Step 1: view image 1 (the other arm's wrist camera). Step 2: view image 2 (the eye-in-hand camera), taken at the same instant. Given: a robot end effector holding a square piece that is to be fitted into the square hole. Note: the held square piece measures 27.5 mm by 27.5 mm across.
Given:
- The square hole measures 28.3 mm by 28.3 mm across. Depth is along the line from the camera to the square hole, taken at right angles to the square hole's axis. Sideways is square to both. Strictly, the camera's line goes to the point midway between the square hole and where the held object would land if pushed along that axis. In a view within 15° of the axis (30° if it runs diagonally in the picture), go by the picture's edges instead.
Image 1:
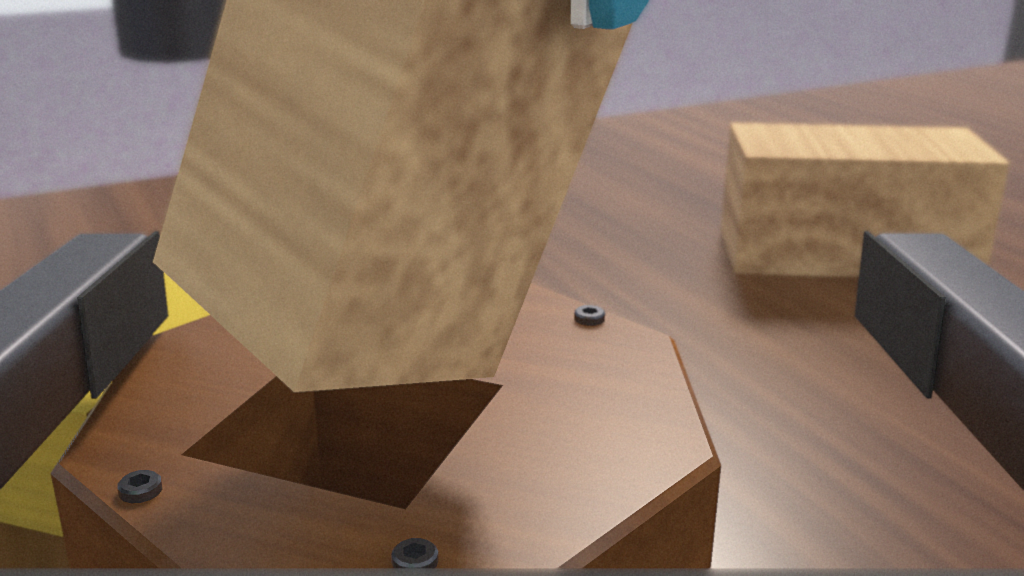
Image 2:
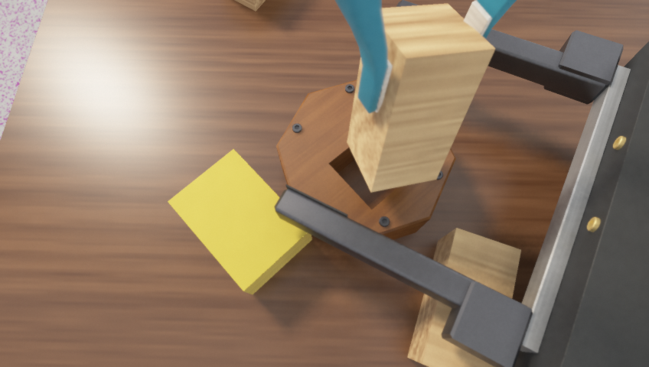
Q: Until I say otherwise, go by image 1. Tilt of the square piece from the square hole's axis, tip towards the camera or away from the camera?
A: Towards
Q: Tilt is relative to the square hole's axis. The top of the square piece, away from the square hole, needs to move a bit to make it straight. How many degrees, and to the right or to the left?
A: 21° to the left
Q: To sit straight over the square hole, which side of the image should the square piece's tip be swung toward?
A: Right
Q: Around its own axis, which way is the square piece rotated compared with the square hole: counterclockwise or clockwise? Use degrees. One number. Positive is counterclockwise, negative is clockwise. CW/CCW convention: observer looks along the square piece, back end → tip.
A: -25
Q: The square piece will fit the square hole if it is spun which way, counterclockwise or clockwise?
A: counterclockwise
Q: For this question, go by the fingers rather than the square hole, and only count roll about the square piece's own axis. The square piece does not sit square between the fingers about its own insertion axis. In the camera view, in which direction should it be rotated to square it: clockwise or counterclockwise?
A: Counterclockwise
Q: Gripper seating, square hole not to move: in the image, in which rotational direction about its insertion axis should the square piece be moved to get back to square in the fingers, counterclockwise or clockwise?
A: Counterclockwise
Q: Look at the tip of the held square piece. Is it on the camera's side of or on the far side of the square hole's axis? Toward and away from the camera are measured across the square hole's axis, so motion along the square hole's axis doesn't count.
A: Camera's side
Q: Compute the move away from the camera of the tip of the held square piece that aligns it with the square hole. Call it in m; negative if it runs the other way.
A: 0.0056
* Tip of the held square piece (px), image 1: (326, 320)
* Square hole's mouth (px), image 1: (351, 417)
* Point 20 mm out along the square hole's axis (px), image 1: (341, 265)
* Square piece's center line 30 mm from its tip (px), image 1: (415, 58)
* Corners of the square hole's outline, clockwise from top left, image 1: (180, 455), (310, 347), (503, 385), (405, 509)
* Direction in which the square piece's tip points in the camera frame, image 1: [-0.35, 0.90, 0.28]
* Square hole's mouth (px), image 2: (373, 166)
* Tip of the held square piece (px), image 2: (390, 160)
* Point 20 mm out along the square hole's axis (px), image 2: (379, 147)
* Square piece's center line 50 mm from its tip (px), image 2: (423, 46)
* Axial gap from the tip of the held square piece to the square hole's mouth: 0.0159 m
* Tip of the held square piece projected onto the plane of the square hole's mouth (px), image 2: (384, 174)
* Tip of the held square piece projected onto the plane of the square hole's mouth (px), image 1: (335, 444)
